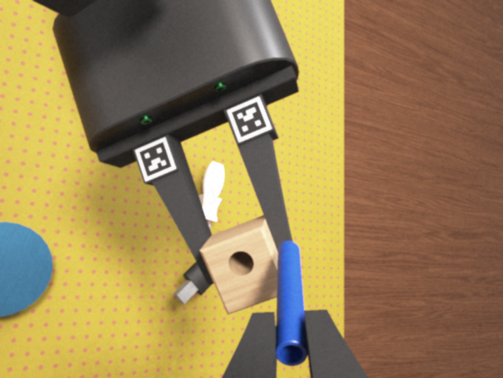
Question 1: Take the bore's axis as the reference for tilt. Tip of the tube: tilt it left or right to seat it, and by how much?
Right by 4°
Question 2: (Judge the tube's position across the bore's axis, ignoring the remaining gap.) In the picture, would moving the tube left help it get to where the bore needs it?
Yes
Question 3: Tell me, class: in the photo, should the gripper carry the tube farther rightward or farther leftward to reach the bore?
It should carry it farther leftward.
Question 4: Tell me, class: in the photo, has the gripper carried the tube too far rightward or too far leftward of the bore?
It has carried it too far rightward.
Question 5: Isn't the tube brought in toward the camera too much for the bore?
Yes
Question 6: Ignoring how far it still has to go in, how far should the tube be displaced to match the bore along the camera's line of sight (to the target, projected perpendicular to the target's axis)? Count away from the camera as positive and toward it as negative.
+10.0 mm
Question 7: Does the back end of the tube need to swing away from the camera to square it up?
No
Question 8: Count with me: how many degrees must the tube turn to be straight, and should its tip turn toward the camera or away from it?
13 degrees, away from the camera.
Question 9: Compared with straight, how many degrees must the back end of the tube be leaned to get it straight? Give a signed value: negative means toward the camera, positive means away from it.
-13°
